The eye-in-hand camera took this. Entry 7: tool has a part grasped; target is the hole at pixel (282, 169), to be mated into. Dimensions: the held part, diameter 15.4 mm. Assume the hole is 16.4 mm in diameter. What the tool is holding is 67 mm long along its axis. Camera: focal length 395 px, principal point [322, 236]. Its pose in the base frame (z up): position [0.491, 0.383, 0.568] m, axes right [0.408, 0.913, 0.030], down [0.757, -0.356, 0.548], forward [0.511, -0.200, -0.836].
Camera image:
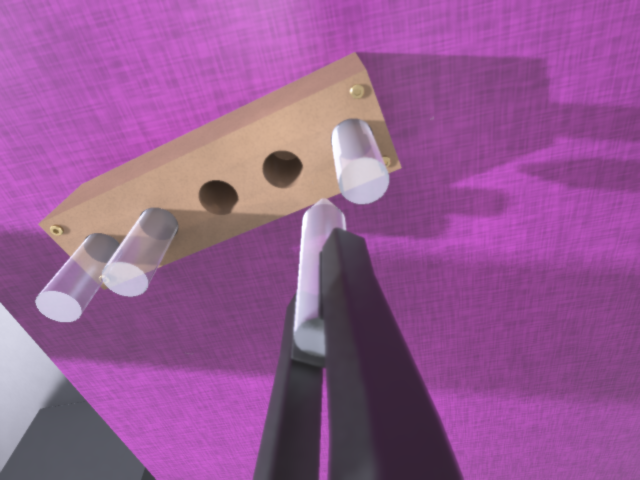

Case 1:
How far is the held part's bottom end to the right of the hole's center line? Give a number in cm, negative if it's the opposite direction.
1.66
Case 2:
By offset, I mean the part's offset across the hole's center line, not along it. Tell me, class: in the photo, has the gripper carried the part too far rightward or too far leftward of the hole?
It has carried it too far rightward.
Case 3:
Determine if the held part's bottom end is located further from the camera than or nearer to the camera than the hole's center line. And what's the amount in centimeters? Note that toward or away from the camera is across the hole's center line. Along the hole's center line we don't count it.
Further, 0.97 cm
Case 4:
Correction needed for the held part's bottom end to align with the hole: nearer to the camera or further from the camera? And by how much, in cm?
Nearer, 0.97 cm
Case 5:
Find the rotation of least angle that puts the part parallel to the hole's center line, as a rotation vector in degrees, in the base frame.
[-3, -1, 0]
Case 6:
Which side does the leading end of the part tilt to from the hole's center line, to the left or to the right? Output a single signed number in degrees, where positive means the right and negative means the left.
2
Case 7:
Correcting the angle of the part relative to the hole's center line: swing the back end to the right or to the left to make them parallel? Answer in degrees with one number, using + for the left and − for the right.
-2
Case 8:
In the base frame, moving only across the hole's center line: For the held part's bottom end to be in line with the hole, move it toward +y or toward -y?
-y
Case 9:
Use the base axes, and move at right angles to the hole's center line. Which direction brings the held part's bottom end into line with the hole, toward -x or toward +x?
-x
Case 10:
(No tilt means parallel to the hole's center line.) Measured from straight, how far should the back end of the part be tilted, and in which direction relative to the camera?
2°, toward the camera
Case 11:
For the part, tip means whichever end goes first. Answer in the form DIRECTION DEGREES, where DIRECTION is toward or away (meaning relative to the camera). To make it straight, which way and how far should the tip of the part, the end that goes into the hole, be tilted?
away 2
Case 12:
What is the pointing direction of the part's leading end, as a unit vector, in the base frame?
[-0.02, 0.05, -1.00]
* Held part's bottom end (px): [324, 202]
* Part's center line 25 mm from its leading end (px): [324, 239]
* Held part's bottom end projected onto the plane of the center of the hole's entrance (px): [323, 193]
